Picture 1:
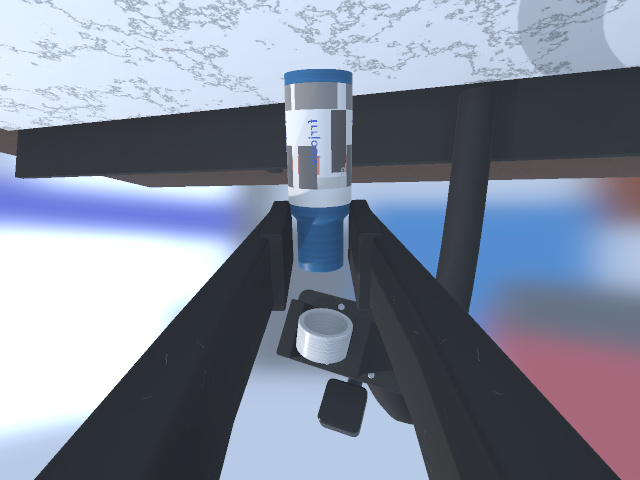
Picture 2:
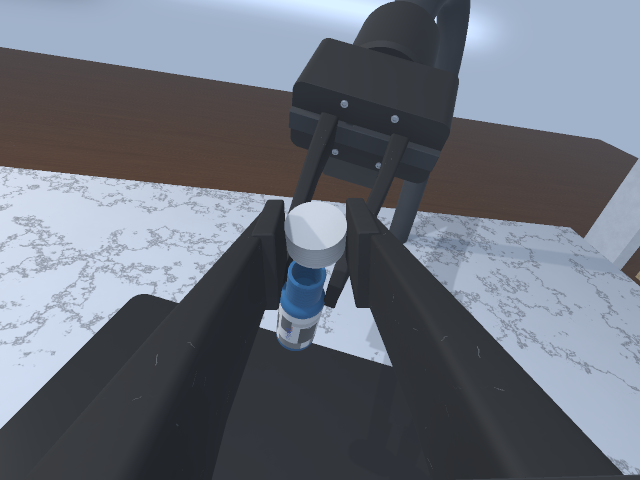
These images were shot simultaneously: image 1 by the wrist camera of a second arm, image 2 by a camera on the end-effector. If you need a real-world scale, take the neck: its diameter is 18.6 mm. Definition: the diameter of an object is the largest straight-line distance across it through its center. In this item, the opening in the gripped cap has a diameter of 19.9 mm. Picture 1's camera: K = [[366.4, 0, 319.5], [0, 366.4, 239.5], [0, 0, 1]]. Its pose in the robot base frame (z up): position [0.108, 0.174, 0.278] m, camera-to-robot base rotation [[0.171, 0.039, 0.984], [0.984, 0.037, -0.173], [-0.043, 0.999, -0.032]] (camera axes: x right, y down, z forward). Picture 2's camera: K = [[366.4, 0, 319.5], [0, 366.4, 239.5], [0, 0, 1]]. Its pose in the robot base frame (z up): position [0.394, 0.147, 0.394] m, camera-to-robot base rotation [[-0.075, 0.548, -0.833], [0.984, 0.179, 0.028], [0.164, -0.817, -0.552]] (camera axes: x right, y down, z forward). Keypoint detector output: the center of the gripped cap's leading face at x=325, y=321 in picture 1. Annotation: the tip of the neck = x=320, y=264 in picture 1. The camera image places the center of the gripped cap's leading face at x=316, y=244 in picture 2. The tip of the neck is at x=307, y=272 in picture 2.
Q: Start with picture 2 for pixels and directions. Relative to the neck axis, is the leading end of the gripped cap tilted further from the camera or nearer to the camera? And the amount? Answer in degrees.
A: 2° further
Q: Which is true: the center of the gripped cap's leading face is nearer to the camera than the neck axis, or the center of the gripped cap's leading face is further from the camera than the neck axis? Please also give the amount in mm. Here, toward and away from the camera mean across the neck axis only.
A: 4 mm nearer
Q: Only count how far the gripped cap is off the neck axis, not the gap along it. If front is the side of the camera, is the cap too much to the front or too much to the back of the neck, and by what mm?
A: Too much to the front, 4 mm.
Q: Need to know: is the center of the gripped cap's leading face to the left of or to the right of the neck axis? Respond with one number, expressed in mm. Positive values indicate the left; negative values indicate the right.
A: -1
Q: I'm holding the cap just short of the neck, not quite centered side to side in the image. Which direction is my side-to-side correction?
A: Leftward.
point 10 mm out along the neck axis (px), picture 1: x=321, y=287
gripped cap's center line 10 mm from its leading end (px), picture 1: x=323, y=341
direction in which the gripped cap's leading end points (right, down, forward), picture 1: [0.11, -0.94, -0.33]
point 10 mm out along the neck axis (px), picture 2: x=309, y=260
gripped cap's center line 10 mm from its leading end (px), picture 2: x=315, y=228
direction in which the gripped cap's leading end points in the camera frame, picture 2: [0.00, 0.60, 0.80]
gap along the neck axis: 28 mm
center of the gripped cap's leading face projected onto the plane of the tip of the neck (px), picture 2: x=308, y=279
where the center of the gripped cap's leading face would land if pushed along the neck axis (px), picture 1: x=325, y=261
